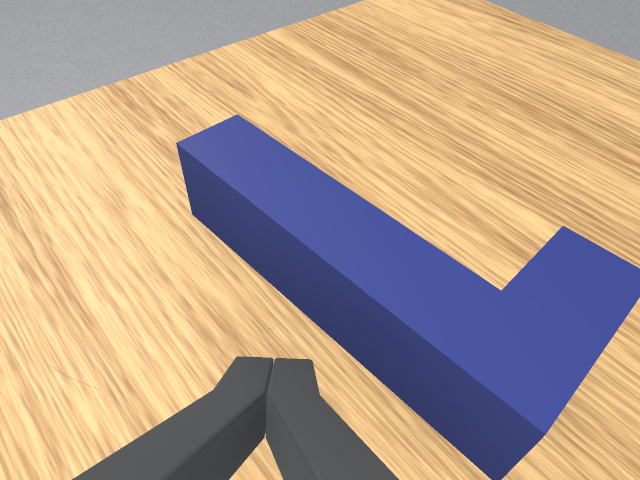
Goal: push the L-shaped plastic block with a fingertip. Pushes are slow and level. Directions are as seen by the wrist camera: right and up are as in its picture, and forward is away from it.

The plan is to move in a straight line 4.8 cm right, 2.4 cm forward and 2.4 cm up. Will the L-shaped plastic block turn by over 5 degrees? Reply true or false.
true
